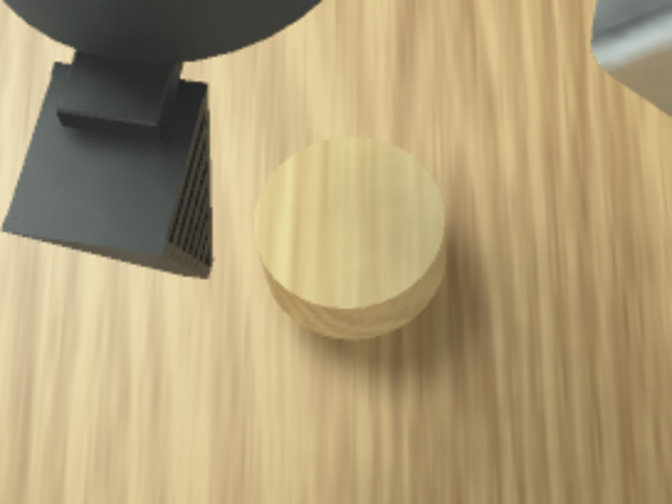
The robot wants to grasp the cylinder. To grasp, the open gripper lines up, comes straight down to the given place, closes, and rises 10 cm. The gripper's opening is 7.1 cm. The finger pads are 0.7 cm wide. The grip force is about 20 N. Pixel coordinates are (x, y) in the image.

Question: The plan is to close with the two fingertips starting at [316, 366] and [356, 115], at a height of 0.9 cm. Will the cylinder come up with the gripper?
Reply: Yes.
